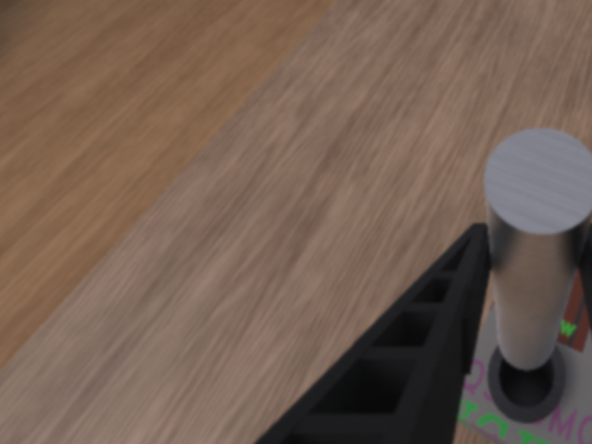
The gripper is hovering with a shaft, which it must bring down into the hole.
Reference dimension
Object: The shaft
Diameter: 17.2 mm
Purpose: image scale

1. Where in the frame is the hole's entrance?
[526, 373]
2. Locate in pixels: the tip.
[527, 335]
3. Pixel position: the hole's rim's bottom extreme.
[526, 407]
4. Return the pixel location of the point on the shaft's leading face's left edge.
[498, 335]
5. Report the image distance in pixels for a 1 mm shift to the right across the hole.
2.8
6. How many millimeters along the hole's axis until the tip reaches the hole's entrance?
Hard to tell when looking along the axis: roughly 33 to 55 mm. A look from the side would settle it.
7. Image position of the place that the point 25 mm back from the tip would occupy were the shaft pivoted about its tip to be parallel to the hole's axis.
[525, 312]
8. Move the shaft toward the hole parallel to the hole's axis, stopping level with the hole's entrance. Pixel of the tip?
[528, 364]
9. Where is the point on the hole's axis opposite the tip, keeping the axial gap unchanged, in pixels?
[524, 346]
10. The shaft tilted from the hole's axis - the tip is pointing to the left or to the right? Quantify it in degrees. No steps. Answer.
2° left
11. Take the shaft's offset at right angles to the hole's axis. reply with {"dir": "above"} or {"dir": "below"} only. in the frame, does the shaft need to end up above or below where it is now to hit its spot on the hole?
{"dir": "below"}
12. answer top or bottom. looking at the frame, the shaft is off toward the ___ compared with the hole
top
